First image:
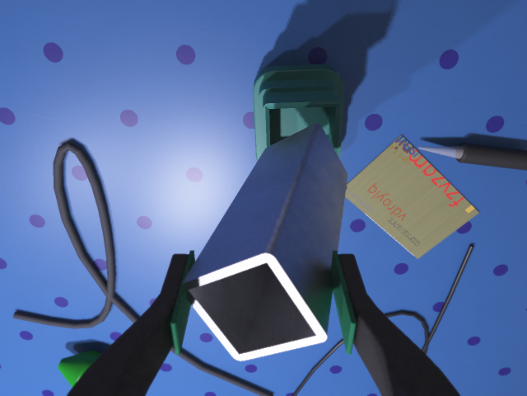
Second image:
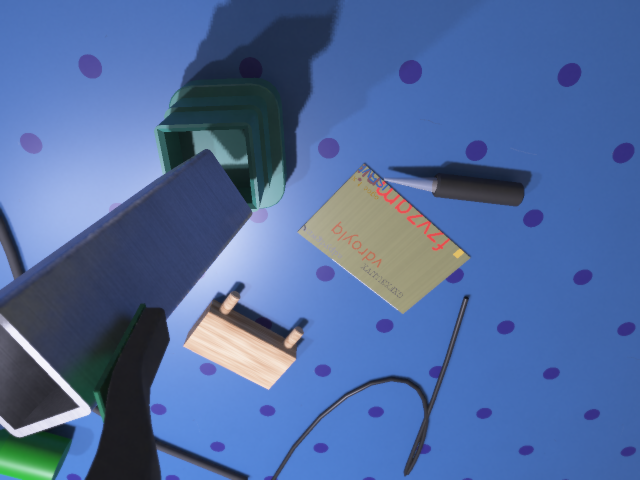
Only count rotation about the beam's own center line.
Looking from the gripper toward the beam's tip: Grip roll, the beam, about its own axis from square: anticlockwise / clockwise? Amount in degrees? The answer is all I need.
anticlockwise, 32.0°
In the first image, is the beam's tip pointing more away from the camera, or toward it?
away
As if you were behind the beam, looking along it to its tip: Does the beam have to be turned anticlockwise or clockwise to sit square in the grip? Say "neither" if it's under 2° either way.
clockwise
